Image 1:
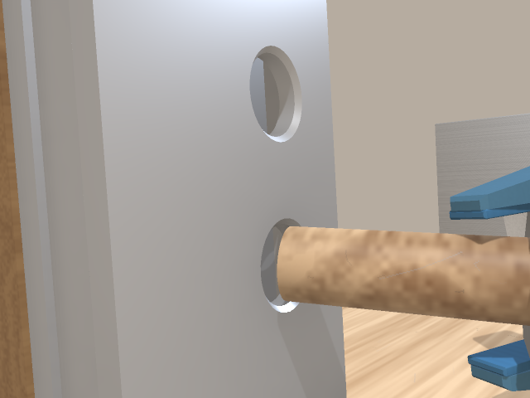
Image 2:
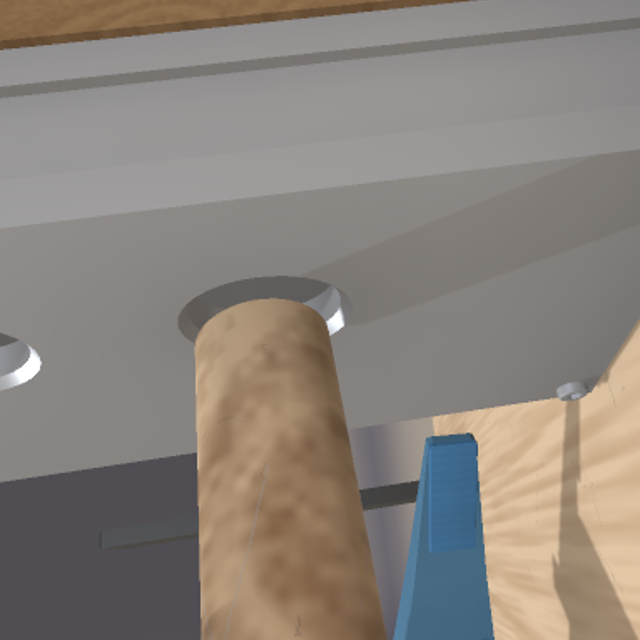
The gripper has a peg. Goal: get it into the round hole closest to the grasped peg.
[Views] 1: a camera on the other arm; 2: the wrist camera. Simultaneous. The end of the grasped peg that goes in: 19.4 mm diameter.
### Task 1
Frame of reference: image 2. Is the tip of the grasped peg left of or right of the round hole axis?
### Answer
left

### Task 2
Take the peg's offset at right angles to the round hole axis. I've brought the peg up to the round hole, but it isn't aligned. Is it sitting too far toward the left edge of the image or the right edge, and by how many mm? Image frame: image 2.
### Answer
The left edge, 0.8 mm

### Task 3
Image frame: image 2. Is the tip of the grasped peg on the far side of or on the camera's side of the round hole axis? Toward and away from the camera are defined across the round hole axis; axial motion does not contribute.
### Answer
far side

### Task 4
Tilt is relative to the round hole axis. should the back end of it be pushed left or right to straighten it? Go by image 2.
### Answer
left

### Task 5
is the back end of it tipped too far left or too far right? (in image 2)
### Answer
right

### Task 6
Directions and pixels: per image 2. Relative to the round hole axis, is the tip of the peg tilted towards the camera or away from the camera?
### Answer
away

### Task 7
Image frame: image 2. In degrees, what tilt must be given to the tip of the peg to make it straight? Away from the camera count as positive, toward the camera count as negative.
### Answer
-14°
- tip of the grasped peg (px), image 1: (289, 263)
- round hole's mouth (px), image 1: (287, 265)
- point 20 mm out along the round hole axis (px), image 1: (356, 269)
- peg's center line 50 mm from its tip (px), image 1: (499, 279)
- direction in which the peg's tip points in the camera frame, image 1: [-0.93, -0.03, 0.36]
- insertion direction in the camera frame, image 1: [-0.82, 0.02, 0.57]
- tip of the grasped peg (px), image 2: (263, 342)
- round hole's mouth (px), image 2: (266, 318)
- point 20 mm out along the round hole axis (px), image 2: (276, 458)
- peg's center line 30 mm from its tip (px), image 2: (285, 549)
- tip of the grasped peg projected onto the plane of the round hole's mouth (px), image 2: (262, 327)
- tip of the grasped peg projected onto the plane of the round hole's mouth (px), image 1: (281, 262)

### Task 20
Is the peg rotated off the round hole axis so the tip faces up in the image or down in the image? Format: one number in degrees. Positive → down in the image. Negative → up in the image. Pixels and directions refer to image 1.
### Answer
-1

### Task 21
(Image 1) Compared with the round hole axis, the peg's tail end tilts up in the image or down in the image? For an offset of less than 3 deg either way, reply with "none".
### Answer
none
